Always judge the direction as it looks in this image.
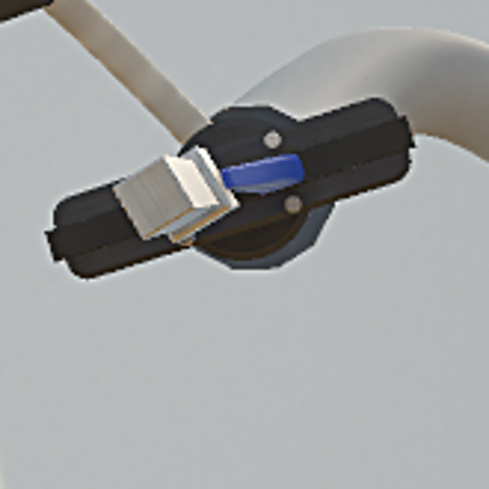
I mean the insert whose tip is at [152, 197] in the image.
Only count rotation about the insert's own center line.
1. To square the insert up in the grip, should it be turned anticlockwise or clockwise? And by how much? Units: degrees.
Clockwise, 13.7°
